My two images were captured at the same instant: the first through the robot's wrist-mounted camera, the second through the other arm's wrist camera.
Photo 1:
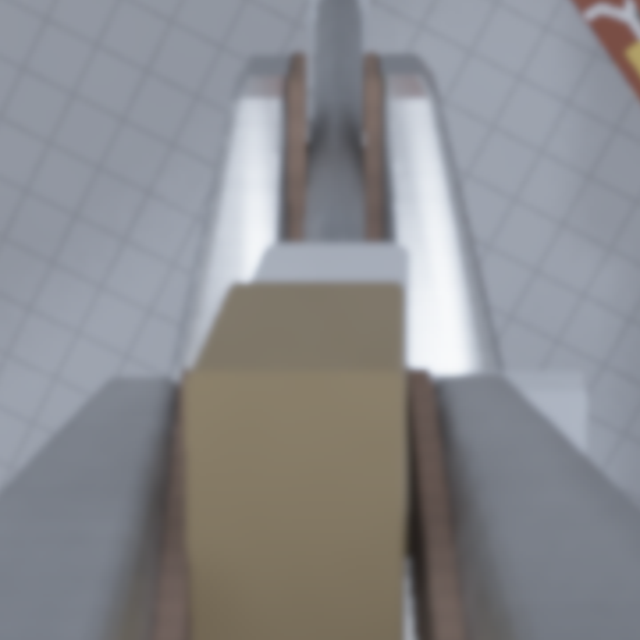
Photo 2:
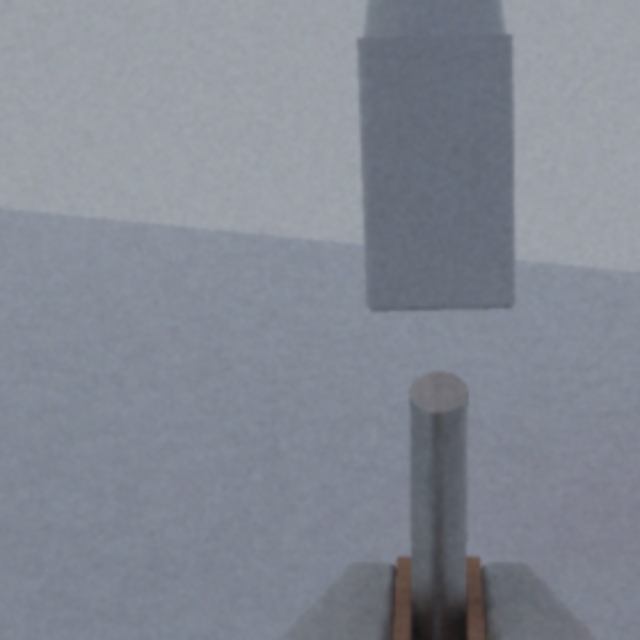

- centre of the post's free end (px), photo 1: (333, 270)
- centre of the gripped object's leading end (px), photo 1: (335, 351)
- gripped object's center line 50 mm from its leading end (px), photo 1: (303, 543)
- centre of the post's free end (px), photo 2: (438, 391)
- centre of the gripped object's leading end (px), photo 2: (441, 298)
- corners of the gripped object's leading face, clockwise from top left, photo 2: (374, 288), (508, 284), (516, 309), (365, 312)
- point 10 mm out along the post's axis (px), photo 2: (438, 251)
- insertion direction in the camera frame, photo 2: [0.00, 0.88, 0.48]
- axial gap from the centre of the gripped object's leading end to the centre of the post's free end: 8 mm
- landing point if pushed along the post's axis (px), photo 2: (441, 405)
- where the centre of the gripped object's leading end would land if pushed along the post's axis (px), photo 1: (336, 311)
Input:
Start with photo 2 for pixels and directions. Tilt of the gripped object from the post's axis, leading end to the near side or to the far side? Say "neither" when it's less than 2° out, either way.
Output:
near side
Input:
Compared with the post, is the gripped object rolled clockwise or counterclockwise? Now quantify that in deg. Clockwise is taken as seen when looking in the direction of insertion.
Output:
0°
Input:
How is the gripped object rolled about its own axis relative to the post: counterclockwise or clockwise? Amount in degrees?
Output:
0°
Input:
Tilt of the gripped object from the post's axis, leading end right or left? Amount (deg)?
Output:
right, 1°
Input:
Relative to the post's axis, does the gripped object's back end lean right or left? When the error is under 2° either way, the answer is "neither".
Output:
neither
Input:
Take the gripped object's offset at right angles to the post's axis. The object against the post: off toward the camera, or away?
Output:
toward the camera
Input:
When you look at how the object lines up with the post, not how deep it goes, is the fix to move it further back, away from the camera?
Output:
Yes
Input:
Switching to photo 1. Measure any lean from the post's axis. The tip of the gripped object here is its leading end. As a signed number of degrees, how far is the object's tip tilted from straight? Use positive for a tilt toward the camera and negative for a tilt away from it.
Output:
-10°
